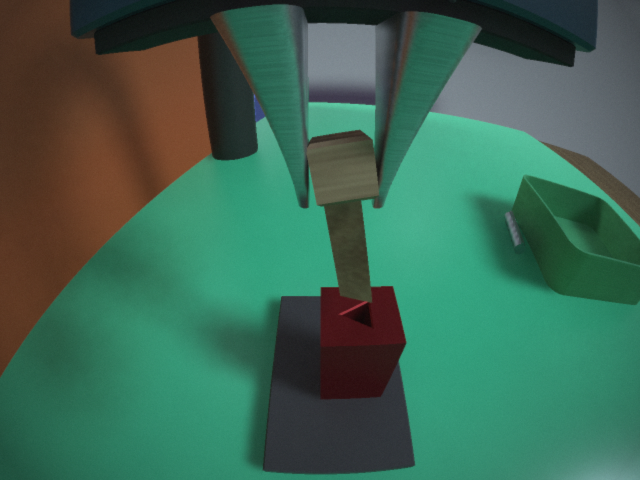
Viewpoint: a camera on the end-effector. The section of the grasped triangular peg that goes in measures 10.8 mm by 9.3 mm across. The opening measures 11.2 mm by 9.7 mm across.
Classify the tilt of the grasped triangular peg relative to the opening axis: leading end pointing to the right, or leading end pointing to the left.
Right

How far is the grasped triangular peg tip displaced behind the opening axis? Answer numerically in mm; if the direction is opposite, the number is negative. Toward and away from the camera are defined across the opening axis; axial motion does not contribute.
-0.3

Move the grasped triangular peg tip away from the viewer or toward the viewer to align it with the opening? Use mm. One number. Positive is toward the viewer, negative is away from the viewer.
-0.3

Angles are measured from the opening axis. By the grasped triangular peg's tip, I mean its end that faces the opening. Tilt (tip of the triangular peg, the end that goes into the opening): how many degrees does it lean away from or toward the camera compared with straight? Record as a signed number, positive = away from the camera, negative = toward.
-6.9°

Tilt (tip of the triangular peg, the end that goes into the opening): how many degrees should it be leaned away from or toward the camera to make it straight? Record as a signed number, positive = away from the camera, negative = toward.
6.9°

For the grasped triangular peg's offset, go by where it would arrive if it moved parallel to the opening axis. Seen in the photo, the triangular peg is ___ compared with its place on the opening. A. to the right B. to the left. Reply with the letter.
B

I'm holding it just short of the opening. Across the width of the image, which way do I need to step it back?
To the right.

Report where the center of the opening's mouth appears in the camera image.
[360, 313]

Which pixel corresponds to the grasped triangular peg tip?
[360, 293]

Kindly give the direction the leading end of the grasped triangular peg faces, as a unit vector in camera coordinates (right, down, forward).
[0.18, 0.87, 0.46]

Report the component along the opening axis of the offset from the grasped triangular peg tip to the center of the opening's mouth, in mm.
10.3

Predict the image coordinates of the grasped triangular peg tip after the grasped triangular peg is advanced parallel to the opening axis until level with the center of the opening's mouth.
[357, 313]

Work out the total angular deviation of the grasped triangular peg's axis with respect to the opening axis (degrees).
13.6
